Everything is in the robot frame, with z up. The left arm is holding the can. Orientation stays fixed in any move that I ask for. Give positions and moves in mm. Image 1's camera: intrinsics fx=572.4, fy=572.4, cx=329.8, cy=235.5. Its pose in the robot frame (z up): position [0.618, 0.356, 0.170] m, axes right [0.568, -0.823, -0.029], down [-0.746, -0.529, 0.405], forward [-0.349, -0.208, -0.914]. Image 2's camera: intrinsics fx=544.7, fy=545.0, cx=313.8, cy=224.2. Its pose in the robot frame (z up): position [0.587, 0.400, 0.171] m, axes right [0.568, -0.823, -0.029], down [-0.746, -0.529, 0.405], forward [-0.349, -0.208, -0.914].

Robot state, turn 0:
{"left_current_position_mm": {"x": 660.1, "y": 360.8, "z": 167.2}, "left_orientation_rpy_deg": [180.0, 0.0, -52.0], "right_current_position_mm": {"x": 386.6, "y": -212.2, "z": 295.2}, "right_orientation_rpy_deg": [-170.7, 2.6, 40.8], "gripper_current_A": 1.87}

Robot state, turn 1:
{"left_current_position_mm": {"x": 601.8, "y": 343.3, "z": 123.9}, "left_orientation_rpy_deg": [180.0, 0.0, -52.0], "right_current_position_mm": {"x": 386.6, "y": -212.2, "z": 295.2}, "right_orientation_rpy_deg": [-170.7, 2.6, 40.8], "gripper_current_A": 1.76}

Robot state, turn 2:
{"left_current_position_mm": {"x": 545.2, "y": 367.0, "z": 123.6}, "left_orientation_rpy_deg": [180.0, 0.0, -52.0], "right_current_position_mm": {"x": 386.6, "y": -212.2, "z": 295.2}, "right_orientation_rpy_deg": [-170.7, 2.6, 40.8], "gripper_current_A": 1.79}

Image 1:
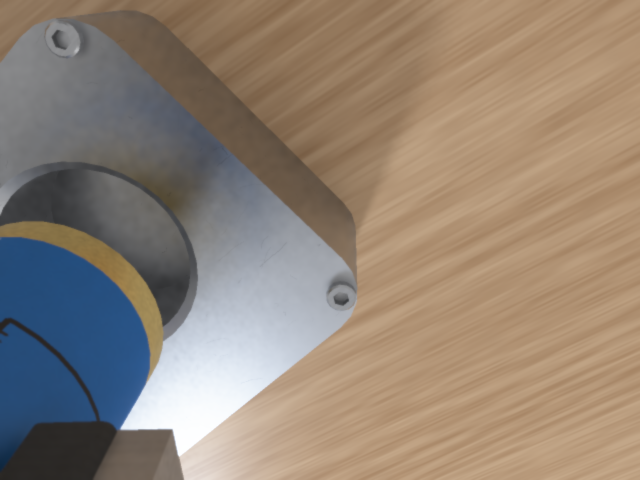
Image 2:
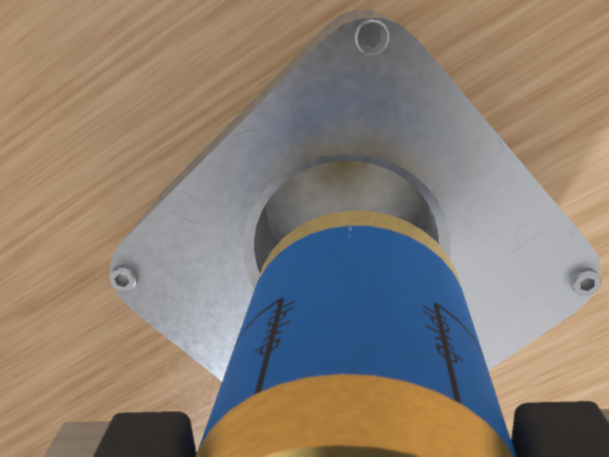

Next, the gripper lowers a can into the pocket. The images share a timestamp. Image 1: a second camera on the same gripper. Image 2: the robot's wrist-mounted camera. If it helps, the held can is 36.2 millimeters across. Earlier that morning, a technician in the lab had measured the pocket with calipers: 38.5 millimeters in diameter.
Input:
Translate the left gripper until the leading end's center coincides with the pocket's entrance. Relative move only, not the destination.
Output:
{"x": 0.1, "y": 2.2, "z": -15.2}
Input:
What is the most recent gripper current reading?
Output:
1.79 A
